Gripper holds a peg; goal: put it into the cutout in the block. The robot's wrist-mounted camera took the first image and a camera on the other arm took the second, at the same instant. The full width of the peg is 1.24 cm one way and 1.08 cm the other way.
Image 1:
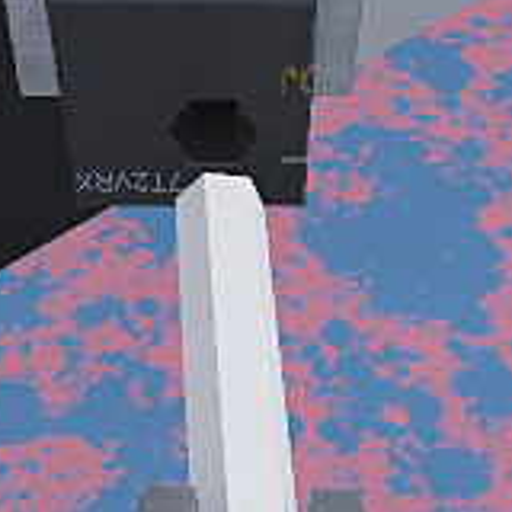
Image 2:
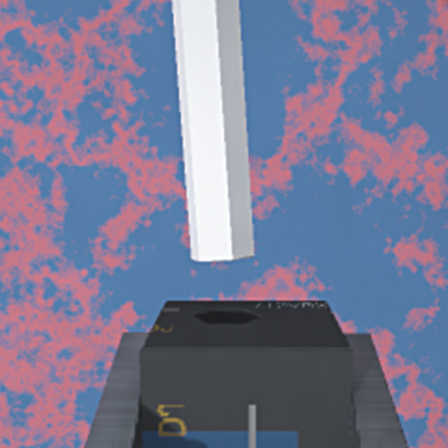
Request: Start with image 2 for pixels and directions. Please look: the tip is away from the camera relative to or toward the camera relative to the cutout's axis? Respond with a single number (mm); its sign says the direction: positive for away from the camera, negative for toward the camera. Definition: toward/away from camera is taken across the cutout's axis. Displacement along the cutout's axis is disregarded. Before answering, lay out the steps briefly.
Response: Image 2: tip at (222, 258), cutout at (227, 315)
Image 1: tip at (219, 202), cutout at (213, 134)
Let g be the gap along the axis, d the offset away from image 2's camera, and s the offset to the right in image 2
s ≈ -0.8 mm
In image 2 it looks 11.1 mm out along the axis: 0.97 g + 0.25 d = 11.1
In image 1 it looks 9.0 mm out along the axis: 0.62 g + 0.78 d + 0.05 s = 9.0
Solving: g = 10.6 mm, d = 3.1 mm
So: 3.1
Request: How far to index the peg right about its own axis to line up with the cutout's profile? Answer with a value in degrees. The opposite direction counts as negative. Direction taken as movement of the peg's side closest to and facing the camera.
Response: 11
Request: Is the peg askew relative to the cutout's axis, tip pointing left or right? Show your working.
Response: Tip at (222, 258)
30 mm back along its center line: (211, 97)
If it were straight, that would be at (221, 95)
The difference has a component of 9.9 px left
At about 5.44 px/mm, that's 9.9 / 5.44 = 1.8 mm
Its back end leans asin(1.8 / 30) = 3° that way, so its tip points right
So: Right
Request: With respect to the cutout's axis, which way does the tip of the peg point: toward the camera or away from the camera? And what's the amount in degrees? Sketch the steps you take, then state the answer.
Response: If it were straight, the peg would be seen about 81° from end-on
It's seen about 85° from end-on
Its back end leans 85 - 81 = 4° away from the camera, so its tip points toward the camera
So: Toward, 4 degrees
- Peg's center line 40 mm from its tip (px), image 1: (239, 448)
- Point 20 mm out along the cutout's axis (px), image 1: (211, 232)
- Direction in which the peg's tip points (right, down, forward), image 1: [-0.08, -0.85, 0.53]
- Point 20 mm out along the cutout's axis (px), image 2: (226, 210)
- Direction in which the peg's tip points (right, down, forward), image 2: [0.06, 0.99, 0.15]
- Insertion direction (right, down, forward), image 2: [0.00, 0.97, 0.22]
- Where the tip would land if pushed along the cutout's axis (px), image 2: (223, 311)
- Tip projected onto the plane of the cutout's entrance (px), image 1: (220, 151)
